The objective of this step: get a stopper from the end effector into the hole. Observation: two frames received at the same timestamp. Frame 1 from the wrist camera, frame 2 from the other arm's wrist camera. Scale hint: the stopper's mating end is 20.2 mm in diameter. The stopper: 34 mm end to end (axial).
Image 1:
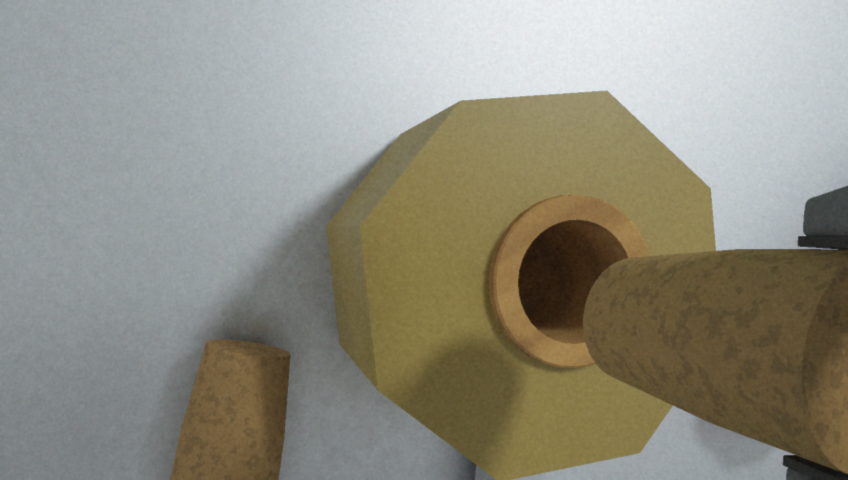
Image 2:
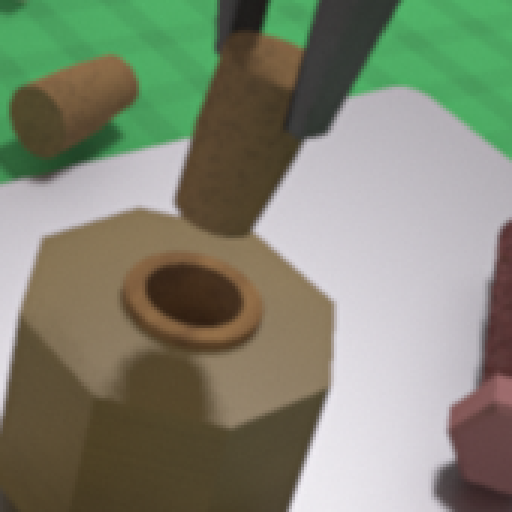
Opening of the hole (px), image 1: (576, 281)
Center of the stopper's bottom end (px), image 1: (633, 319)
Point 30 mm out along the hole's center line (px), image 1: (678, 299)
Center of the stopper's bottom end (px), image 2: (213, 212)
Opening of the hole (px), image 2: (194, 294)
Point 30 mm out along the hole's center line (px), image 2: (223, 177)
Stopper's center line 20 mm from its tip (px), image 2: (250, 127)
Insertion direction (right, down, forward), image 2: [-0.11, 0.80, 0.59]
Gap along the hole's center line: 24 mm
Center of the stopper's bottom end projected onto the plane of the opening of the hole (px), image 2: (189, 307)
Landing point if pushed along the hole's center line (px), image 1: (558, 301)

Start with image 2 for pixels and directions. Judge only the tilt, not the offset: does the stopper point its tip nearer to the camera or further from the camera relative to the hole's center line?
Nearer

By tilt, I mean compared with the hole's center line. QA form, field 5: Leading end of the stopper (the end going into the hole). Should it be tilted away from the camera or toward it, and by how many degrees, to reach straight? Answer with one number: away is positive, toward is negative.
6.9°

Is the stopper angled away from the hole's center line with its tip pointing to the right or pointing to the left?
Left

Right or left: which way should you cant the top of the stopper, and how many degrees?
Left, 8.3 degrees

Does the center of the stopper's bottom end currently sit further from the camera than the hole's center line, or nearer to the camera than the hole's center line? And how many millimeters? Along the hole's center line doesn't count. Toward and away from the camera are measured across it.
4 mm nearer

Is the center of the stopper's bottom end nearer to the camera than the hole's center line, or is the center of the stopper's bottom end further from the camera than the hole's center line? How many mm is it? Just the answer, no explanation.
4 mm nearer
